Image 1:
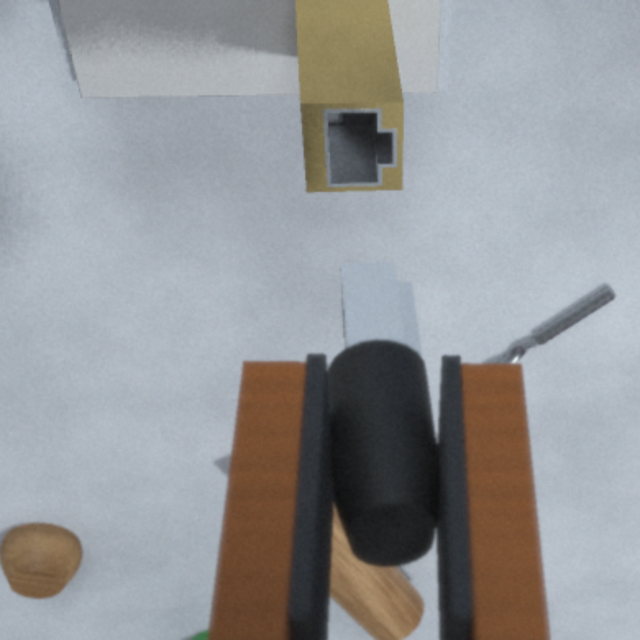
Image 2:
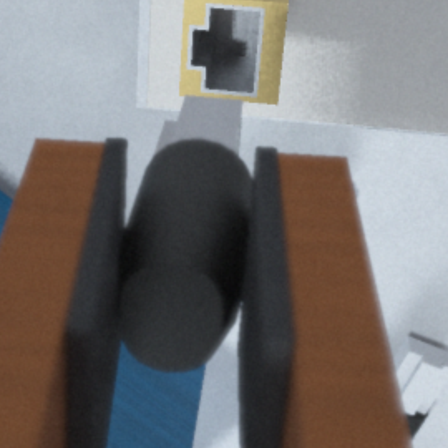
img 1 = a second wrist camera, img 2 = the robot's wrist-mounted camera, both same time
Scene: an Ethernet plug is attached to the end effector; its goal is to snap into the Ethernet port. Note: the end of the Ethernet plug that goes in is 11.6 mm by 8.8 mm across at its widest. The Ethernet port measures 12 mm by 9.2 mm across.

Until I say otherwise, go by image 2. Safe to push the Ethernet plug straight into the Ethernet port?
Yes. It's lined up and straight, so guide it straight in.
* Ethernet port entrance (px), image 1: [353, 148]
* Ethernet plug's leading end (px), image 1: [368, 296]
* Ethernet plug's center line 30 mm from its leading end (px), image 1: [386, 480]
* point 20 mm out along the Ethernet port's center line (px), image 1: [362, 236]
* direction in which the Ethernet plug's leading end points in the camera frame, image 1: [-0.14, -0.76, 0.63]
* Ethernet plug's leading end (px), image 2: [211, 143]
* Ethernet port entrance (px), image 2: [232, 50]
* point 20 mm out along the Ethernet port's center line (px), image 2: [220, 104]
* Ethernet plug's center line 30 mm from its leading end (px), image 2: [180, 275]
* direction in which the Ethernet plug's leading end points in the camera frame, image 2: [0.11, -0.49, 0.86]
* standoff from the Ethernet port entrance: 32.0 mm
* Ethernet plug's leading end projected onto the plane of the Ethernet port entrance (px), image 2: [231, 51]
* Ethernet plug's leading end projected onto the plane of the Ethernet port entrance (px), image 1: [353, 148]
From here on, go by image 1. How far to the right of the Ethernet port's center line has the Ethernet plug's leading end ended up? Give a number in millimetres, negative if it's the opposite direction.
0.0
